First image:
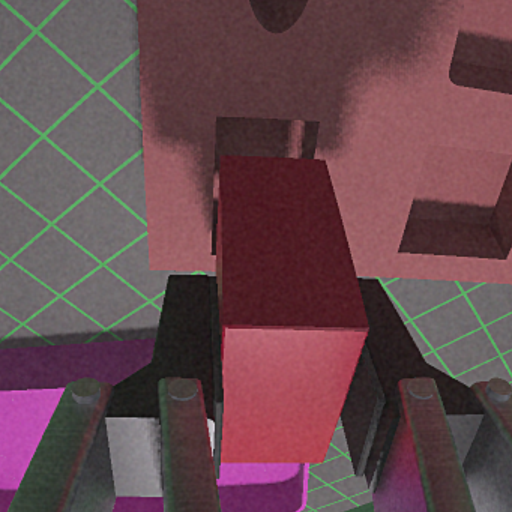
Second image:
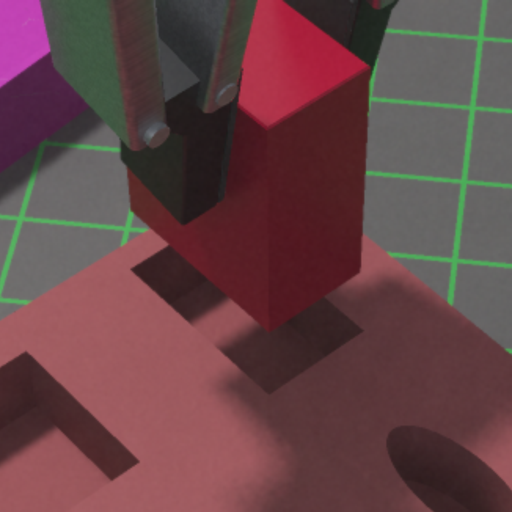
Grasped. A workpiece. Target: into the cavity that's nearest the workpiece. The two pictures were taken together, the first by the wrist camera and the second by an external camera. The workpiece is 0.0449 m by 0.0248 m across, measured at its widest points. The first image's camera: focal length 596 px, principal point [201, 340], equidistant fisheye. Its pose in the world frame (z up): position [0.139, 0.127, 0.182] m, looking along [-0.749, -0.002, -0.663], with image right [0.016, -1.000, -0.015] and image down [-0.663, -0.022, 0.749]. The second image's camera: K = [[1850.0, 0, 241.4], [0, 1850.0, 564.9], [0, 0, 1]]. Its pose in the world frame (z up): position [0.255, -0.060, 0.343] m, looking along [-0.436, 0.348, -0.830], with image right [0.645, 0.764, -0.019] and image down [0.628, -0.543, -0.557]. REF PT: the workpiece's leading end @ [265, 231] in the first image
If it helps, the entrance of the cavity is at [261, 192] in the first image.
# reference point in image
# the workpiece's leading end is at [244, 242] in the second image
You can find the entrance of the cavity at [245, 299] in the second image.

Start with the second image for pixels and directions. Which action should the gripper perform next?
It's lined up and straight, so slide it straight in.

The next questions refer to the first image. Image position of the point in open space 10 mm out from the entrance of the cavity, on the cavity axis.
[263, 213]

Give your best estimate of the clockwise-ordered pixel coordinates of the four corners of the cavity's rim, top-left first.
[216, 116], [319, 121], [298, 257], [211, 255]

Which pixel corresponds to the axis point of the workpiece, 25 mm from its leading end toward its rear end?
[272, 298]

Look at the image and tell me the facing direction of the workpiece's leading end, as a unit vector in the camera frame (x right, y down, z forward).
[0.02, -0.75, 0.66]

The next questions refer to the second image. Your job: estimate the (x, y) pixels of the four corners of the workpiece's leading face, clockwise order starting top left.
[133, 212], [220, 159], [357, 273], [269, 331]

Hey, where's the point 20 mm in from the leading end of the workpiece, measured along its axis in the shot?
[242, 172]

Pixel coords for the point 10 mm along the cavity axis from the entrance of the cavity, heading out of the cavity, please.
[244, 267]

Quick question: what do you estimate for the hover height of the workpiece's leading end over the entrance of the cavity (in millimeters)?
17

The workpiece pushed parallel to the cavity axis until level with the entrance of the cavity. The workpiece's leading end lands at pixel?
[245, 299]

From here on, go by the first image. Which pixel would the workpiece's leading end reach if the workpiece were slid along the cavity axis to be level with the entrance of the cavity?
[261, 192]
